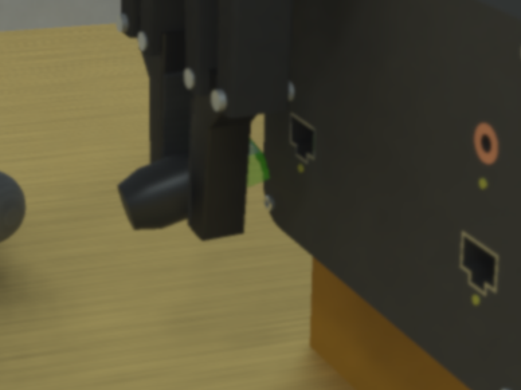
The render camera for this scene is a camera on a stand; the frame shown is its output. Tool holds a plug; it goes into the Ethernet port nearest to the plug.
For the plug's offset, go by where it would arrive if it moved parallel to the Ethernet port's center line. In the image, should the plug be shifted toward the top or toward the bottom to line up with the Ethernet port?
Toward the top

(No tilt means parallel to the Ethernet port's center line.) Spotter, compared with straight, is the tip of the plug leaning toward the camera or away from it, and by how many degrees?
Toward the camera, 14°

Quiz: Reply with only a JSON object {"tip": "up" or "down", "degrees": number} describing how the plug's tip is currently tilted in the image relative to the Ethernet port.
{"tip": "up", "degrees": 12}

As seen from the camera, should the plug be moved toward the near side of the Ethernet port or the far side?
near

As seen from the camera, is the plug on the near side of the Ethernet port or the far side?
far

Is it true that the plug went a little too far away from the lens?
Yes
